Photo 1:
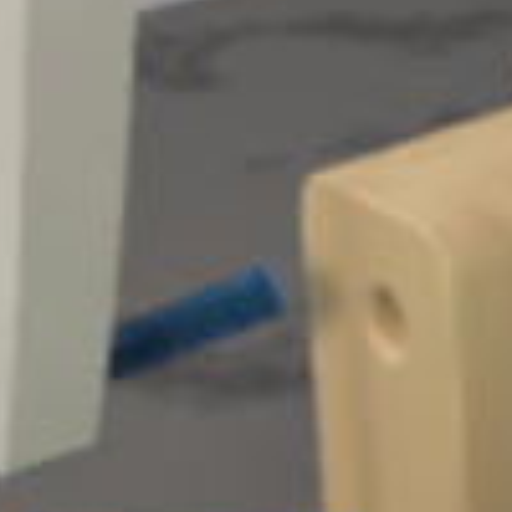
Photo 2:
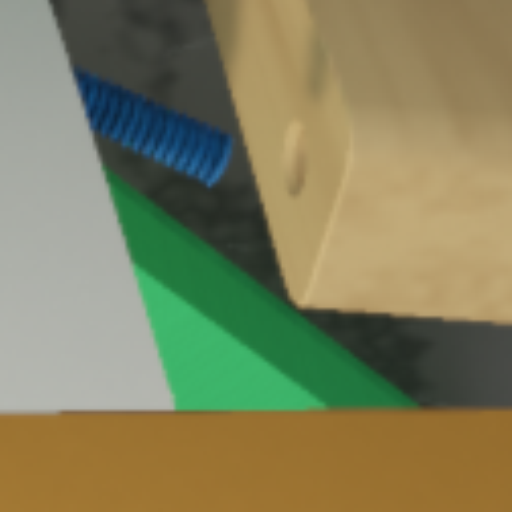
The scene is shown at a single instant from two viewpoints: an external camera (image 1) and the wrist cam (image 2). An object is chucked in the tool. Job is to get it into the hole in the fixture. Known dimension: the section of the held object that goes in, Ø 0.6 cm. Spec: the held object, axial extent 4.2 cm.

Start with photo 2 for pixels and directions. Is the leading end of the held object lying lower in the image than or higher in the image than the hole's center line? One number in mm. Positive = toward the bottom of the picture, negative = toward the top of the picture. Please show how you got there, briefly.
Leading end at (220, 159), hole at (294, 158)
Gap along the axis ≈ 9.7 mm
Pushed straight in, it lands at (314, 166)
Its miss has a component of 6.7 px toward the bottom of the picture
Scale that way ≈ 9.5 px/mm
Offset = 6.7 / 9.5 = 0.7 mm
So: +0.7
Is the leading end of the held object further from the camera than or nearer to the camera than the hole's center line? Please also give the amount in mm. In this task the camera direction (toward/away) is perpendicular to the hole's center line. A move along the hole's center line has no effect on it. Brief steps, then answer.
Photo 2: leading end at (220, 159), hole at (294, 158)
Photo 1: leading end at (275, 290), hole at (385, 323)
Let g be the gap along the axis, d the offset away from photo 2's camera, and s the offset downward in photo 2
s ≈ 0.7 mm
In photo 2 it looks 7.3 mm out along the axis: 0.96 g + 0.29 d = 7.3
In photo 1 it looks -6.9 mm across the axis (down is positive): 0.98 d - 0.2 s = -6.9
Solving: g = 9.7 mm, d = -6.9 mm
So: nearer, 6.9 mm
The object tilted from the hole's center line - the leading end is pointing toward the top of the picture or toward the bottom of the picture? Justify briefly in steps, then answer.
Leading end at (220, 159)
10 mm back along its center line: (132, 119)
If it were straight, that would be at (124, 152)
The difference has a component of 32.7 px toward the top of the picture
At about 9.64 px/mm, that's 32.7 / 9.64 = 3.4 mm
Its rear end leans asin(3.4 / 10) = 20° that way, so its leading end points toward the bottom of the picture
So: down
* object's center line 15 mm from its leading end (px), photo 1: (129, 348)
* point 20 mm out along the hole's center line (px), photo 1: (210, 387)
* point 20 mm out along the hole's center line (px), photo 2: (110, 144)
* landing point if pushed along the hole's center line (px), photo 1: (359, 260)
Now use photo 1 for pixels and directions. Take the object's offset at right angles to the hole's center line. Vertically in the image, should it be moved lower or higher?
Lower
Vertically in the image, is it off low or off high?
High
